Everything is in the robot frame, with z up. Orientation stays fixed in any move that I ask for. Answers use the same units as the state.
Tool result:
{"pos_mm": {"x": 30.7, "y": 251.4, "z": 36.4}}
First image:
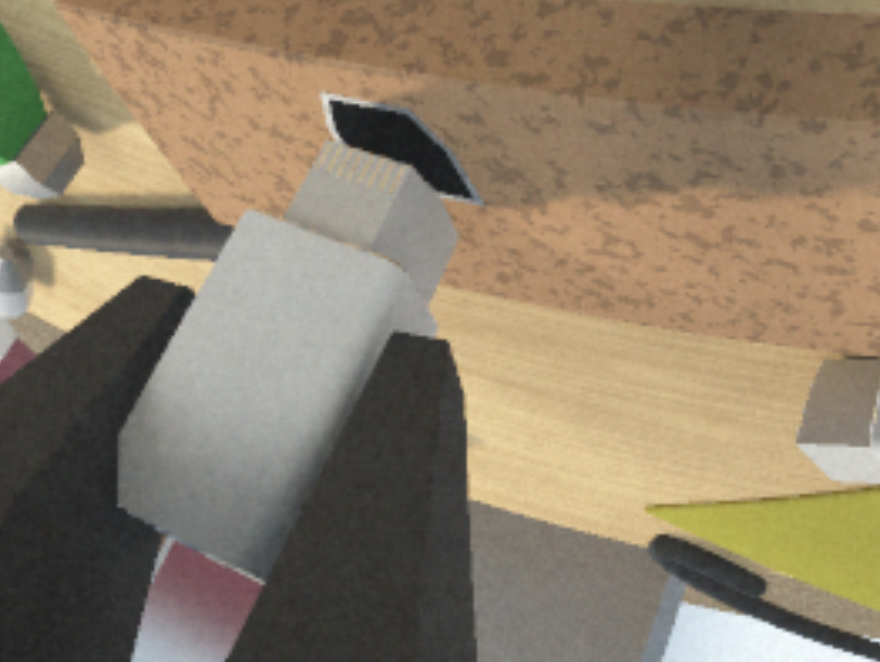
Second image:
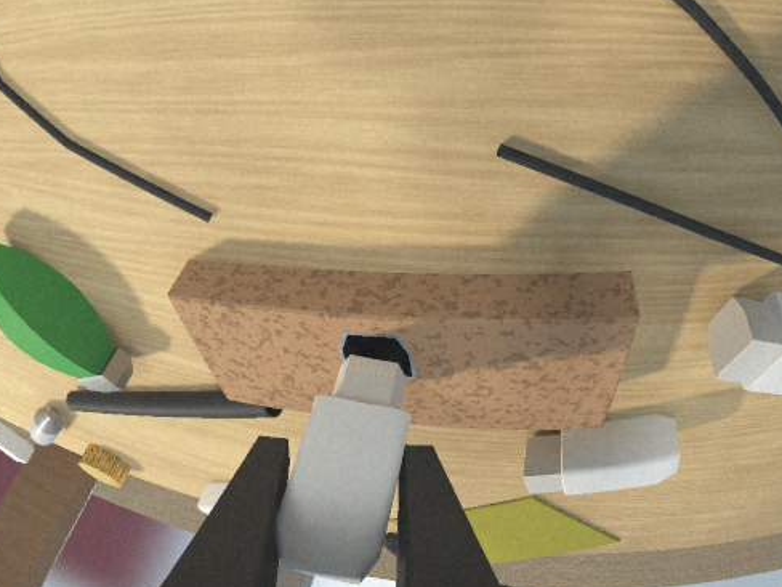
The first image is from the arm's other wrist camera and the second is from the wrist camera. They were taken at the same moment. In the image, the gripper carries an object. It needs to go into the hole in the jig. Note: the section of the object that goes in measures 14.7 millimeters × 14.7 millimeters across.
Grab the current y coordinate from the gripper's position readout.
251.4
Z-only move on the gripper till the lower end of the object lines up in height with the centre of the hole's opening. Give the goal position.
{"x": 30.7, "y": 251.4, "z": 32.7}
